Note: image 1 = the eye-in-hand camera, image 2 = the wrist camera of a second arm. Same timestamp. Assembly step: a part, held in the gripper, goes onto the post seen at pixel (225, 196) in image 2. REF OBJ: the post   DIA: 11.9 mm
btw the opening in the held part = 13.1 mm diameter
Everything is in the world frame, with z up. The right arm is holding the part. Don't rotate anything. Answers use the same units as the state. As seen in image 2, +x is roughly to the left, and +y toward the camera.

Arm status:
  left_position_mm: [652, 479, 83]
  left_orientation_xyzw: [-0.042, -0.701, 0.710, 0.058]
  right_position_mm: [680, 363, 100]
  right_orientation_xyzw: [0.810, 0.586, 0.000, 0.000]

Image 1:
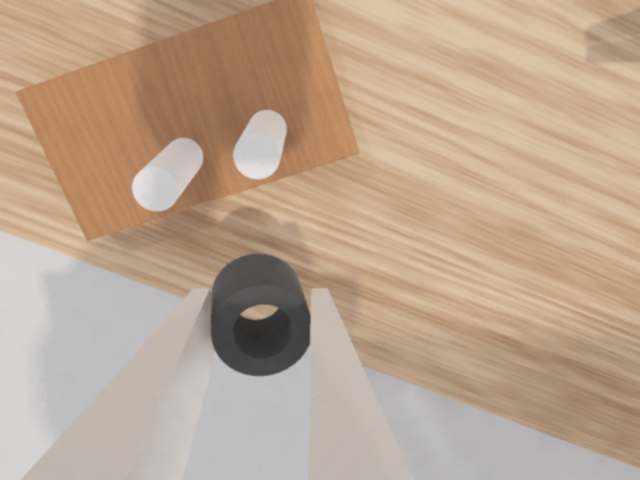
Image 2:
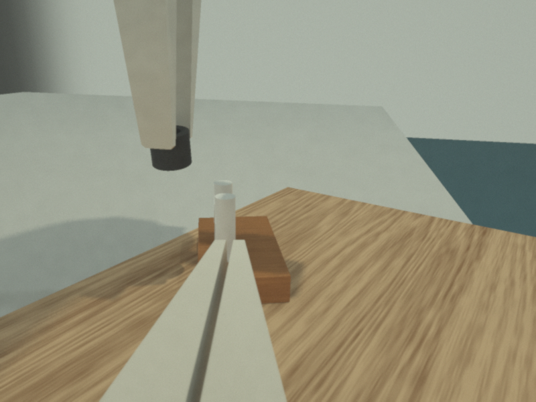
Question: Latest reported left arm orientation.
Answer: [-0.042, -0.701, 0.710, 0.058]
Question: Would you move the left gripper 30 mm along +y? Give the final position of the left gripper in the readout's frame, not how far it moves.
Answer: [652, 509, 83]
